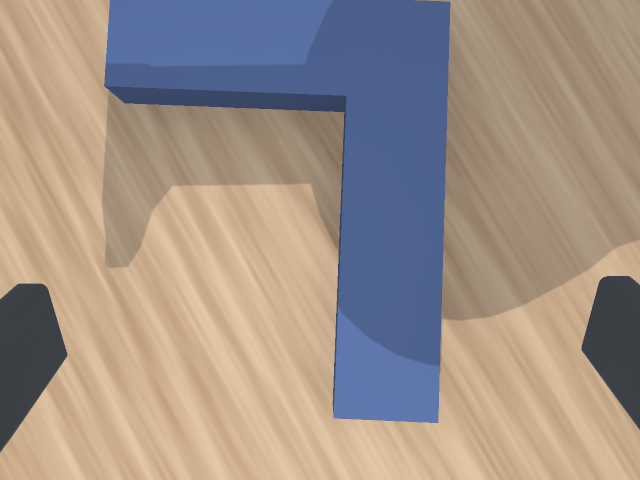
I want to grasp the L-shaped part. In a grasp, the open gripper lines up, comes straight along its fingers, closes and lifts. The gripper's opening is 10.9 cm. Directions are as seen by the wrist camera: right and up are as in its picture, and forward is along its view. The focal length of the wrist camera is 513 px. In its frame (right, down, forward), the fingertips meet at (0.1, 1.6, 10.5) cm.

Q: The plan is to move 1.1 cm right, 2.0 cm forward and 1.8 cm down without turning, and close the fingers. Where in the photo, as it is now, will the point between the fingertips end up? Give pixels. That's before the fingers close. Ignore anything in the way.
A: (369, 380)

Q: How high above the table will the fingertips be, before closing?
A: 1.0 cm

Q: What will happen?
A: It's held firmly, and lifts cleanly.
